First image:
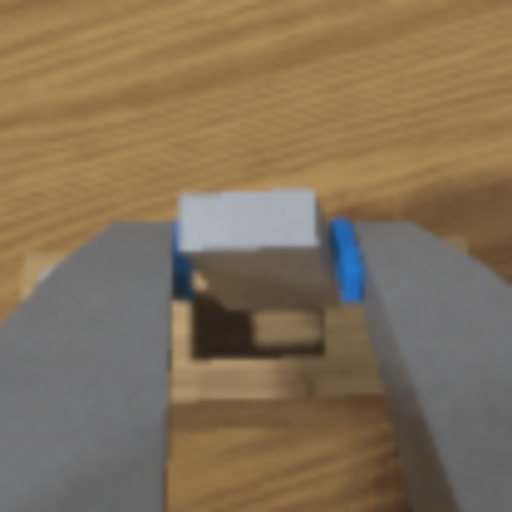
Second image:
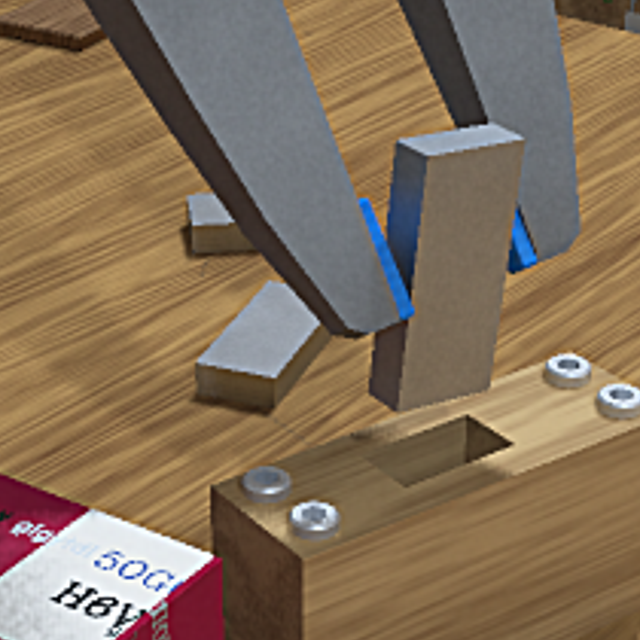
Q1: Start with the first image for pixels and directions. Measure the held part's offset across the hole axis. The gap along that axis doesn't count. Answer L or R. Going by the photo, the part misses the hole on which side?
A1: R
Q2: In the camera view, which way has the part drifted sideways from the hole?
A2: To the right
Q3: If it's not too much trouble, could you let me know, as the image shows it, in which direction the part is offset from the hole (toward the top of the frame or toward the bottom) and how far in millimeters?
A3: Toward the top of the frame, 3 mm
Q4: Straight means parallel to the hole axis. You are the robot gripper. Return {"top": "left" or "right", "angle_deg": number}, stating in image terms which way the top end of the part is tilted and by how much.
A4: {"top": "left", "angle_deg": 6}
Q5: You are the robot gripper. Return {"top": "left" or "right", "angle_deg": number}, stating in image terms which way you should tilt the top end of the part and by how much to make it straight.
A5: {"top": "right", "angle_deg": 6}
